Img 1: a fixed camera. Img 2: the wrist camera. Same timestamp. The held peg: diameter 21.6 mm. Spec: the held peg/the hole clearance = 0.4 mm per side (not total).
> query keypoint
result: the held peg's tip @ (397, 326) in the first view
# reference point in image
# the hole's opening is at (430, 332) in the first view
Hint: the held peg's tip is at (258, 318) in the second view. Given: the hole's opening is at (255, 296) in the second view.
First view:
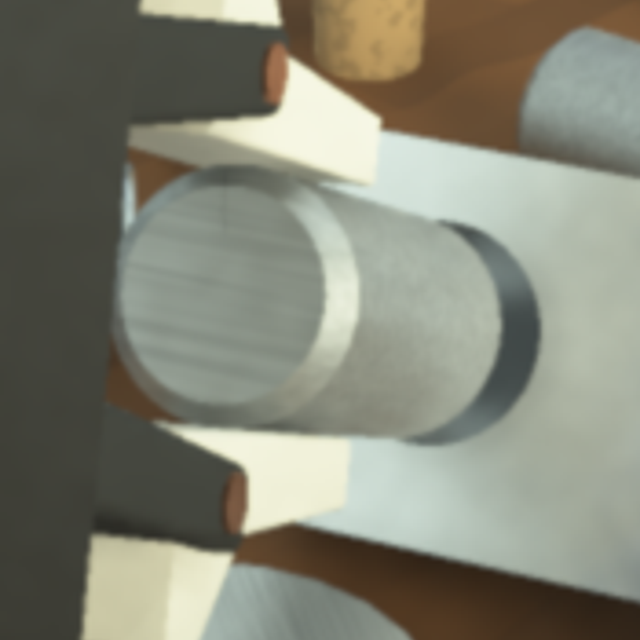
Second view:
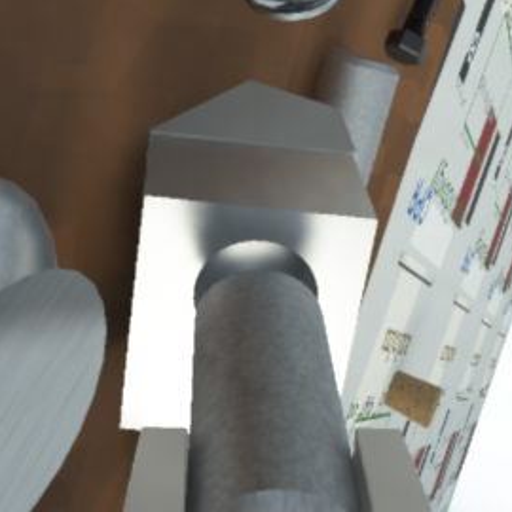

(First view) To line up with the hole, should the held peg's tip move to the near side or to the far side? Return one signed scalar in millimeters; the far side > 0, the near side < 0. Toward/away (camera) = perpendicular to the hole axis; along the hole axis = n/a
-1
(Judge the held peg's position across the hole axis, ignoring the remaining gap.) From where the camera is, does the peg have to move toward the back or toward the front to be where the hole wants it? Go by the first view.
front
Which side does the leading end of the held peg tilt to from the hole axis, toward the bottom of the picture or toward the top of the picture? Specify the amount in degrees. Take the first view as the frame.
up, 1°
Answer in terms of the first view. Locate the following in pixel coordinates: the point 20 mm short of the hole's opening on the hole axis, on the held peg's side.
(370, 318)
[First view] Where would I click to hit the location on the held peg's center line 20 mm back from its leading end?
(330, 314)
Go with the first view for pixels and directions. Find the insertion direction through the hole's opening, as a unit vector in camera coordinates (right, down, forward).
[0.27, 0.05, 0.96]
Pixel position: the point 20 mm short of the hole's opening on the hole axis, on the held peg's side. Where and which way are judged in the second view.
(263, 375)
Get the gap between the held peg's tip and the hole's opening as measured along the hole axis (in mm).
8 mm
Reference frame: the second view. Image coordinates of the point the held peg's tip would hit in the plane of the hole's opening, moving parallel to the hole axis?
(255, 290)
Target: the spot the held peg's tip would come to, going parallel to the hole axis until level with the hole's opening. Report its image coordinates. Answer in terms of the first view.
(419, 331)
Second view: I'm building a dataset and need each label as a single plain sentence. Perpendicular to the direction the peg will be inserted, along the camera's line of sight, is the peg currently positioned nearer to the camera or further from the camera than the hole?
It is positioned nearer to the camera.
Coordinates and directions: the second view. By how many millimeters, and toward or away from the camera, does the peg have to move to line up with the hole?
1 mm away from the camera.
